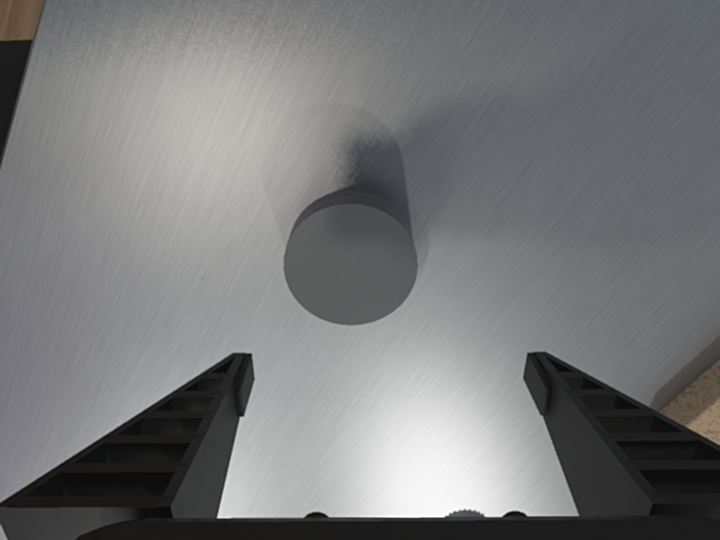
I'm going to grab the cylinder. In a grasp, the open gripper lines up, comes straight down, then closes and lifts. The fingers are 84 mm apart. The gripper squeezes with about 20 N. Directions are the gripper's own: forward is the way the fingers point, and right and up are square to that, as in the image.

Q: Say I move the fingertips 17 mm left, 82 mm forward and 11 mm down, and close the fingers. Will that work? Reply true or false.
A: false

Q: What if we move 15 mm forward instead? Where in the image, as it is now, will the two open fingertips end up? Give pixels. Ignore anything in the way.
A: (261, 339) and (511, 338)

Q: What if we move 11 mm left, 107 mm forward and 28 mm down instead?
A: (274, 286) and (435, 286)
